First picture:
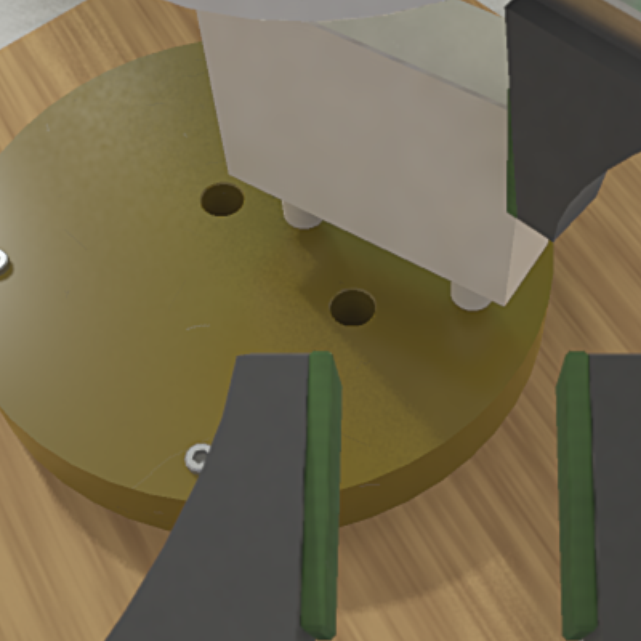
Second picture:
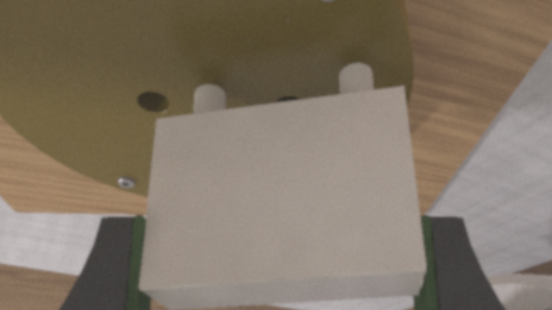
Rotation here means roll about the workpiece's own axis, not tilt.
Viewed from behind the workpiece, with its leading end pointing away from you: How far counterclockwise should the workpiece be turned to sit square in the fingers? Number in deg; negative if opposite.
-11

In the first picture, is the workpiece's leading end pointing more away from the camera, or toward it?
Away

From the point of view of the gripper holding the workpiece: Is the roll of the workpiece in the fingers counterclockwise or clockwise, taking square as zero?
Counterclockwise

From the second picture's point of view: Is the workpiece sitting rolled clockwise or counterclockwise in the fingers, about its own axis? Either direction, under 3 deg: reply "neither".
Counterclockwise
